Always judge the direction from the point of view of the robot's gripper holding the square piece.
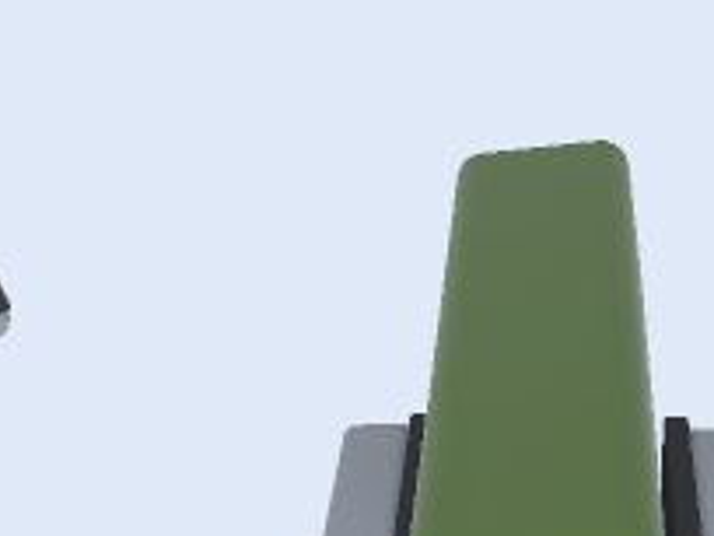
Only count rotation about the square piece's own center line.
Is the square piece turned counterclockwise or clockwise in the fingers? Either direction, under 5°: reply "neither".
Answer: counterclockwise
